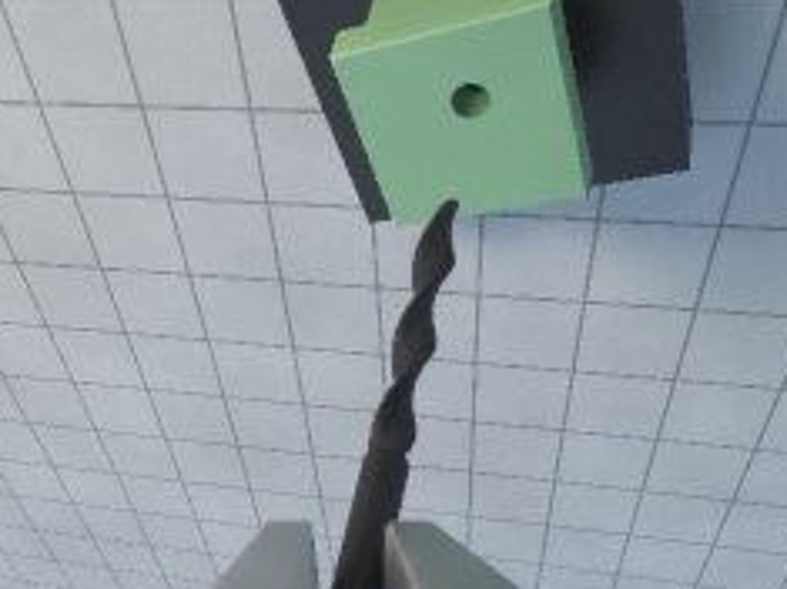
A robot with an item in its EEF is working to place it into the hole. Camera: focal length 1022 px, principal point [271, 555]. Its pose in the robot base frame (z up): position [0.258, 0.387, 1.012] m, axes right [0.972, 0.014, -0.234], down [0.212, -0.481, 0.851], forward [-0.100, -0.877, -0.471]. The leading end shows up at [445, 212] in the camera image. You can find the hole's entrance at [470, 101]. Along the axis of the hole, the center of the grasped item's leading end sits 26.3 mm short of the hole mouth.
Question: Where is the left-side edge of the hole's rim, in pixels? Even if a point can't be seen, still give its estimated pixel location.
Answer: [450, 97]

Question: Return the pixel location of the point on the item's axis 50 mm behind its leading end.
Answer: [378, 498]

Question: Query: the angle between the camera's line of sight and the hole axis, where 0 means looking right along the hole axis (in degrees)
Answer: 36 degrees

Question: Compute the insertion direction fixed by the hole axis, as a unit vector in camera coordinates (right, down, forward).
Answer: [0.23, -0.85, 0.47]

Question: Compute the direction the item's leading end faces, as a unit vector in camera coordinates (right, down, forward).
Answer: [0.24, -0.86, 0.44]

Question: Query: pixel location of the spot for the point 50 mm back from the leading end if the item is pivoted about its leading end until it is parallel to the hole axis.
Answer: [383, 493]

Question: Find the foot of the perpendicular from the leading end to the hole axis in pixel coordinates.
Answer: [445, 216]

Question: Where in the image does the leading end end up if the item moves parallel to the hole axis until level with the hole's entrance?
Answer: [471, 97]

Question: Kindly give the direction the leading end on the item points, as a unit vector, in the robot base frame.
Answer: [0.01, 0.03, -1.00]

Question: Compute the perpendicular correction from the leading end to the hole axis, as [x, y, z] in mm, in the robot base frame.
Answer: [0.0, -0.6, 0.0]

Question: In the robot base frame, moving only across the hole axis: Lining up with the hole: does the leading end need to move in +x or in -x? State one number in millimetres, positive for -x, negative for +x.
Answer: 0.0

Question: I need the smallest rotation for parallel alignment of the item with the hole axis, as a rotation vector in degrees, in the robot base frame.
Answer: [-2, 1, 0]

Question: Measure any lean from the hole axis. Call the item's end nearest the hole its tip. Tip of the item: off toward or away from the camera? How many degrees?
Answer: Toward, 2°
